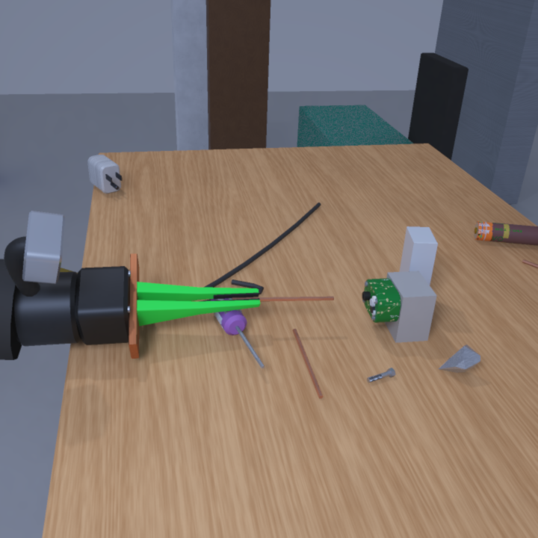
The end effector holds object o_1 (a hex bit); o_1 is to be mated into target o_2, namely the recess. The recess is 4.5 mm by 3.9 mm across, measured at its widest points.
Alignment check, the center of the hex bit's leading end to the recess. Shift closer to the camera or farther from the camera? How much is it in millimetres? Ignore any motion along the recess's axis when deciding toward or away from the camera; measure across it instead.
Unclear from this view: probably between 11.0 mm closer and 1.0 mm farther. A closer look or another angle would help.

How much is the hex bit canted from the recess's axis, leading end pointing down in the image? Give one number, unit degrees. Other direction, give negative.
2

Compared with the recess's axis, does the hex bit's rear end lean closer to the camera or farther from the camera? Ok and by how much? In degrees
3° farther
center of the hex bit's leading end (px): (333, 298)
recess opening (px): (363, 296)
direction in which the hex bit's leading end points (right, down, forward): [1.00, -0.01, 0.09]
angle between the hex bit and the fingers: 4°
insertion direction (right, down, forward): [0.99, -0.05, 0.15]

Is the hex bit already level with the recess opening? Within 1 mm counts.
no
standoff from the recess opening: 24.3 mm
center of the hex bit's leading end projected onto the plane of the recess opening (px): (361, 296)
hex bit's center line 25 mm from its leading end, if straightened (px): (304, 299)
